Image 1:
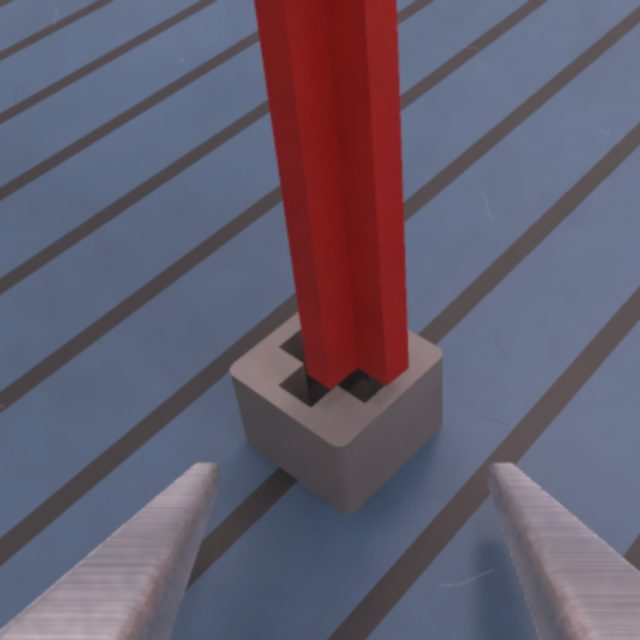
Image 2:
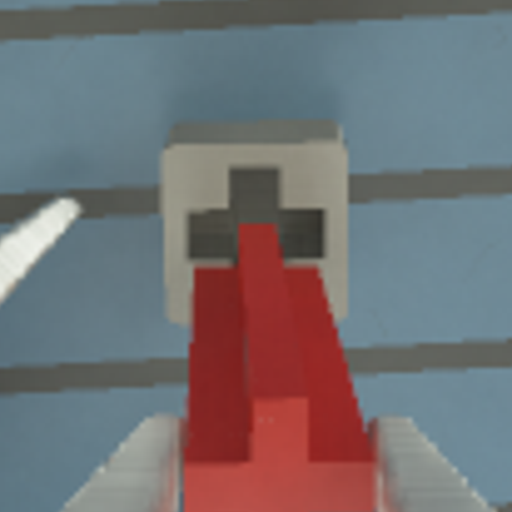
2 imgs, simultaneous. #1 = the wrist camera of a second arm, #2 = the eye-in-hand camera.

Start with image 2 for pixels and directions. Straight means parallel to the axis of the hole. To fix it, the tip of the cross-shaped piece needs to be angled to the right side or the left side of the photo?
It needs to be angled to the right side.
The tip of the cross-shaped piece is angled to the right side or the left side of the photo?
It is angled to the left side.
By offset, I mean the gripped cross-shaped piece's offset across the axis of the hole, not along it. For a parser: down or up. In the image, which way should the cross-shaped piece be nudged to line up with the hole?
up
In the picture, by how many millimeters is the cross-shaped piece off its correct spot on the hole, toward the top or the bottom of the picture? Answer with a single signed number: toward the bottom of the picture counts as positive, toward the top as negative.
+6.7 mm
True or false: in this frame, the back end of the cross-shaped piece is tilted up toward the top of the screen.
True
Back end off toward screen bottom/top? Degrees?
Toward screen top, 2°
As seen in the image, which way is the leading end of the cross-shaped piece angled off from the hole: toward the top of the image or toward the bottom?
bottom
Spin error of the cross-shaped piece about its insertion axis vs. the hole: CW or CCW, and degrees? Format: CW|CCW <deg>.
CW 2
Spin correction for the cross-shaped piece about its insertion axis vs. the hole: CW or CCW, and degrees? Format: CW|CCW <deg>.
CCW 2
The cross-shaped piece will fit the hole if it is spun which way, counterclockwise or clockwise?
counterclockwise
